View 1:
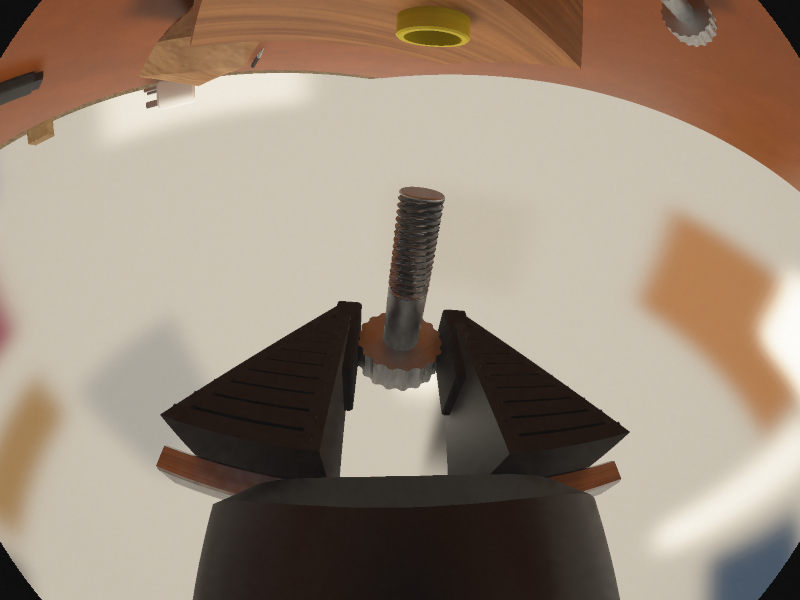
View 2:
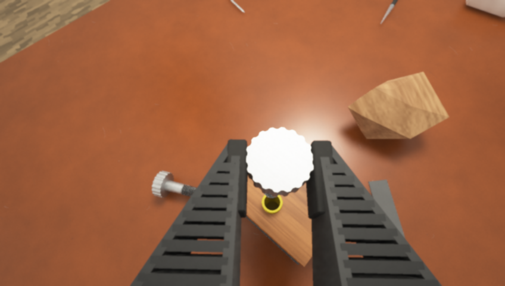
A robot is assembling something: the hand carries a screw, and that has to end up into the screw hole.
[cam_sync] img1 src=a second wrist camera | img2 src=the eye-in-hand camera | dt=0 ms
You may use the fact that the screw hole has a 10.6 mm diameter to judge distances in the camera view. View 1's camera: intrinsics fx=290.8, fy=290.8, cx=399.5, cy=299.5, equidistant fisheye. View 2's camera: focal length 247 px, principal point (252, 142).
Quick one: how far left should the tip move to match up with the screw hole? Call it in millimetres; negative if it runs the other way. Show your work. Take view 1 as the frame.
Tip at (422, 192), screw hole at (432, 38)
Gap along the axis ≈ 31.9 mm
Pushed straight in, it lands at (431, 40)
Its miss has a component of 0.9 px left
Scale that way ≈ 5.44 px/mm
Offset = 0.9 / 5.44 = 0.2 mm
So: -0.2
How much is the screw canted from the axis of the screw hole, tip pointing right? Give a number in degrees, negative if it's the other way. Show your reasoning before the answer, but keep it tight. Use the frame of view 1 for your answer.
Tip at (422, 192)
30 mm back along its center line: (405, 308)
If it were straight, that would be at (413, 309)
The difference has a component of 8.1 px left
At about 3.91 px/mm, that's 8.1 / 3.91 = 2.1 mm
Its back end leans asin(2.1 / 30) = 4° that way, so its tip points right
So: +4
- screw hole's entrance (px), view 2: (272, 202)
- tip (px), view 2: (271, 189)
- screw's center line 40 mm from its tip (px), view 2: (277, 165)
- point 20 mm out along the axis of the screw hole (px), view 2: (271, 196)
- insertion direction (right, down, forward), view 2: [0.08, 0.39, 0.92]
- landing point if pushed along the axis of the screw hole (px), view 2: (272, 199)
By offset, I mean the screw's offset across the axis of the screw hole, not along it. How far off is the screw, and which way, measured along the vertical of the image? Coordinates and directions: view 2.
1.6 mm toward the top
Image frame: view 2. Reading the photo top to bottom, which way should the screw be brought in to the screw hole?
Toward the bottom
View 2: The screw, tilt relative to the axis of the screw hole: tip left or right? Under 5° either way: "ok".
ok
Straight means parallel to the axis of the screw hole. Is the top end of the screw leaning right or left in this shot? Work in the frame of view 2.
Right.
